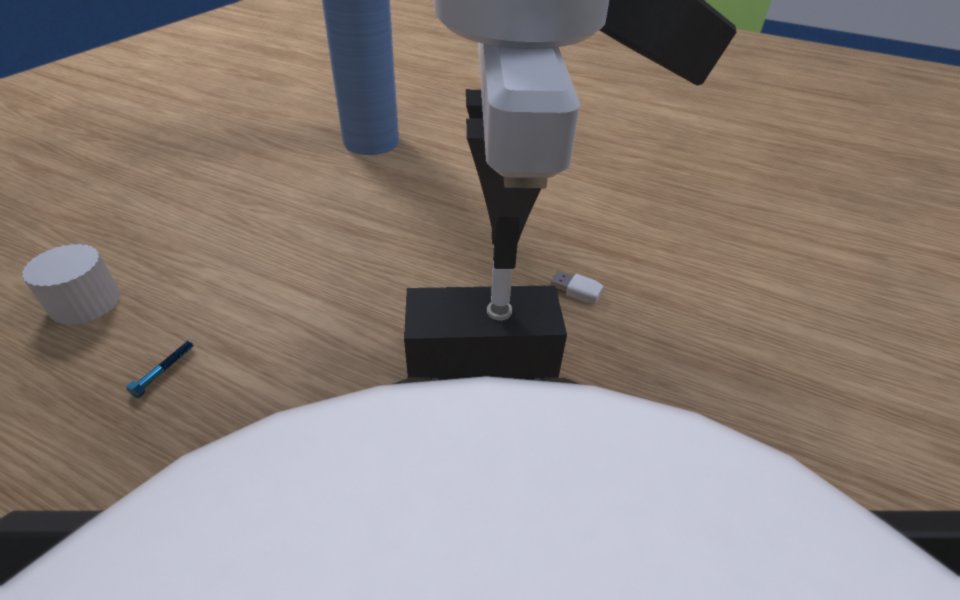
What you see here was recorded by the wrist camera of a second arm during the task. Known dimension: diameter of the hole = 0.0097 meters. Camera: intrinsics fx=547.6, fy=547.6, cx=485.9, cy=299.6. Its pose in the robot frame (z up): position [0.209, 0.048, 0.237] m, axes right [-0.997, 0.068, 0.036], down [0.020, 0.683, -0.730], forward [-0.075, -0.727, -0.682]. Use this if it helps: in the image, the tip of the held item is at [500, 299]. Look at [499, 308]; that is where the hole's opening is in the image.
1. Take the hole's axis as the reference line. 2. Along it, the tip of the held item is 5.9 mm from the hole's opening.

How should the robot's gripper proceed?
It's lined up and straight, so slide it straight in.
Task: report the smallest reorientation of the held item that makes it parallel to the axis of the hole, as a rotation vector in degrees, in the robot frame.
[0, 0, 0]
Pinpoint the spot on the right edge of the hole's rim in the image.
[509, 308]
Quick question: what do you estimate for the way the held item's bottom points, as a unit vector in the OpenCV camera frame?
[-0.04, 0.73, 0.68]
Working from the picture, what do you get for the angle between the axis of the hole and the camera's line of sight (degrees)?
46 degrees
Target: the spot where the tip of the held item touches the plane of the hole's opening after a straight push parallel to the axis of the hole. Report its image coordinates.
[499, 308]
